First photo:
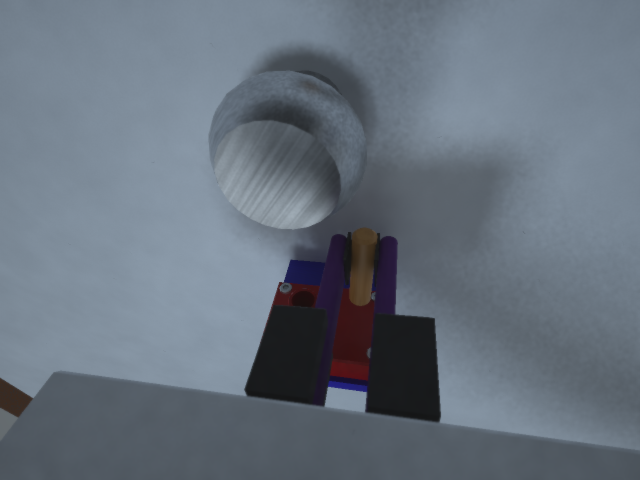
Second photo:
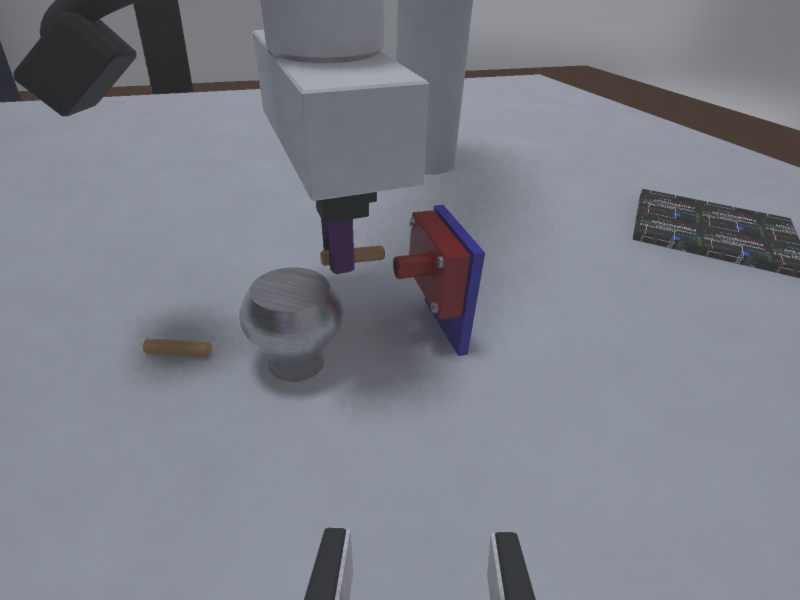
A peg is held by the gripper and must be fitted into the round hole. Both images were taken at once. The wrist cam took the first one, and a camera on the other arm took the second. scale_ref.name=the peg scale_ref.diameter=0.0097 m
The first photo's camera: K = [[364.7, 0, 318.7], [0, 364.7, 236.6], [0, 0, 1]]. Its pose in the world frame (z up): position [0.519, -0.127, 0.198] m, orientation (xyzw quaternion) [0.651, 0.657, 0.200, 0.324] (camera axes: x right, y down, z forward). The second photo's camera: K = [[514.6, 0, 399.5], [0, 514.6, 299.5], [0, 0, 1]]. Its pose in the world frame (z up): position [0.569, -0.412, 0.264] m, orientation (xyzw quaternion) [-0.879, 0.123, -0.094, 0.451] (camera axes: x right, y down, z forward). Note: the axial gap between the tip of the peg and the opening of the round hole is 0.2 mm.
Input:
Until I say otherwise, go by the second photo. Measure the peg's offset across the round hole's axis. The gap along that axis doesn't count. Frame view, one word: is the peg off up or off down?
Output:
up

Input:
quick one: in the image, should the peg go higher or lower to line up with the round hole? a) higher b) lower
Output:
b

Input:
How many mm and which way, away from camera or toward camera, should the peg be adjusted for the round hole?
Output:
23.9 mm toward the camera.

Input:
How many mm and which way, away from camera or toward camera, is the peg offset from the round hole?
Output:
23.9 mm away from the camera.

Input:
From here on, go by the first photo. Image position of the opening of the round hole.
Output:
[303, 300]

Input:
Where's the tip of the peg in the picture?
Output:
[359, 298]

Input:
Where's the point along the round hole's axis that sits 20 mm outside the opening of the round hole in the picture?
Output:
[299, 271]

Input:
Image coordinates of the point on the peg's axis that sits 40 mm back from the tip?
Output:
[364, 235]

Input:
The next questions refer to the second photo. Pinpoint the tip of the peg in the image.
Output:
[383, 252]

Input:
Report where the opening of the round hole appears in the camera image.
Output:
[396, 268]

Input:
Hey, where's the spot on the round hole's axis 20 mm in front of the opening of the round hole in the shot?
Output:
[364, 271]

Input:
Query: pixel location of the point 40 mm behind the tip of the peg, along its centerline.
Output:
[322, 258]

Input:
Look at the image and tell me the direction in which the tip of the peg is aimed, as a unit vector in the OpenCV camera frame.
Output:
[0.96, -0.12, 0.25]

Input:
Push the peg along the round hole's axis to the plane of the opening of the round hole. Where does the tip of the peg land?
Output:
[384, 252]

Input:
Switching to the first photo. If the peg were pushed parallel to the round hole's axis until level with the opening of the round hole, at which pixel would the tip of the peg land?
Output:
[359, 299]
